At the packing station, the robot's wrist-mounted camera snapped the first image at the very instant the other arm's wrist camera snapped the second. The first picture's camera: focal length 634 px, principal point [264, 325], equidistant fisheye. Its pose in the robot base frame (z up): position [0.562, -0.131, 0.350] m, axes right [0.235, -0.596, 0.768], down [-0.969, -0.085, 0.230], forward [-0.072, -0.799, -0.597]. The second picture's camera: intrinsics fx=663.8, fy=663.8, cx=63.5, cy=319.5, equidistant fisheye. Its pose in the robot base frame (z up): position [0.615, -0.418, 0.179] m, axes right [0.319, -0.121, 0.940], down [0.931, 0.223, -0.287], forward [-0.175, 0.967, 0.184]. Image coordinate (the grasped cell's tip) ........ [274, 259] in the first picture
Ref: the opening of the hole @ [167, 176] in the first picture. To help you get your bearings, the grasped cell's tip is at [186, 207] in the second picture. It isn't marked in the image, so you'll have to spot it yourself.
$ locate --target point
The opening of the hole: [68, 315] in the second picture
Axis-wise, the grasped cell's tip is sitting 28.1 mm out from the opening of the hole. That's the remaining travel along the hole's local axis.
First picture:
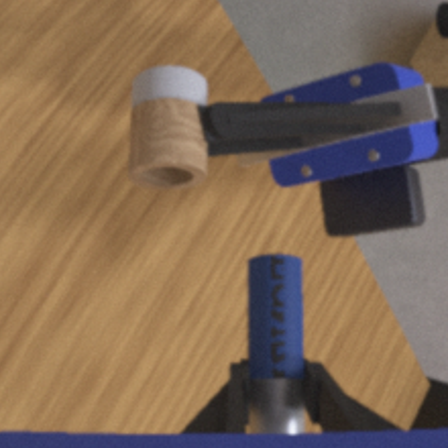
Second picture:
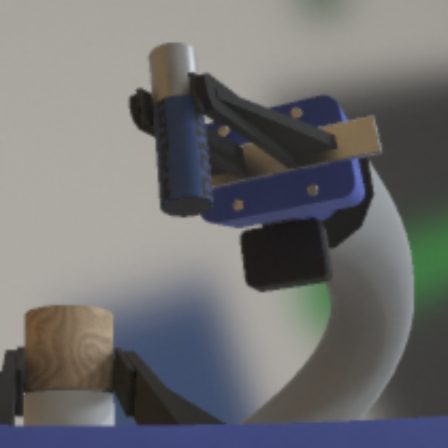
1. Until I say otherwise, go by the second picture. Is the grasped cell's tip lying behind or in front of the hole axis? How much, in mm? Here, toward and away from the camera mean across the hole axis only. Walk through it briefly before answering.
The second picture: tip at [186, 207], hole at [68, 315]
The first picture: tip at [274, 259], hole at [167, 176]
Let g be the gap along the axis, d the offset away from the second picture's camera, and s the offset to the right in the second picture
s ≈ 31.8 mm
In the second picture it looks 28.6 mm out along the axis: 0.97 g - 0.23 d + 0.02 s = 28.6
In the first picture it looks 28.1 mm across the axis (right is positive): -0.54 d + 0.84 s = 28.1
Solving: g = 28.2 mm, d = -2.6 mm
Answer: 2.6 mm in front
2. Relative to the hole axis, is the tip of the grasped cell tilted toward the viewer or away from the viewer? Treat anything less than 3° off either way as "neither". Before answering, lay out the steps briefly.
Tip at [186, 207]
50 mm back along its center line: [172, 55]
If it were straight, that would be at [174, 54]
The difference has a component of 1.4 px away from the viewer
At about 1.93 px/mm, that's 1.4 / 1.93 = 0.7 mm
Its rear end leans asin(0.7 / 50) = 1° that way, so its tip points toward the viewer
Answer: neither
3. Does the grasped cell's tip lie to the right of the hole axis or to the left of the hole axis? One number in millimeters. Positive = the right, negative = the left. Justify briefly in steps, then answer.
Tip at [186, 207], hole at [68, 315]
Gap along the axis ≈ 28.1 mm
Pushed straight in, it lands at [192, 310]
Its miss has a component of 124.4 px to the right
Scale that way ≈ 3.91 px/mm
Offset = 124.4 / 3.91 = 31.8 mm
Answer: +31.8
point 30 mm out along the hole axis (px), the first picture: [166, 278]
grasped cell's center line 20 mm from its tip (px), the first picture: [275, 336]
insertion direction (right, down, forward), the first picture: [-0.03, -0.99, 0.12]
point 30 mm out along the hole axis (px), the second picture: [68, 207]
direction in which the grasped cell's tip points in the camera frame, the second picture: [0.01, 0.97, -0.24]
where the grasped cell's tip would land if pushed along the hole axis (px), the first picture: [271, 159]
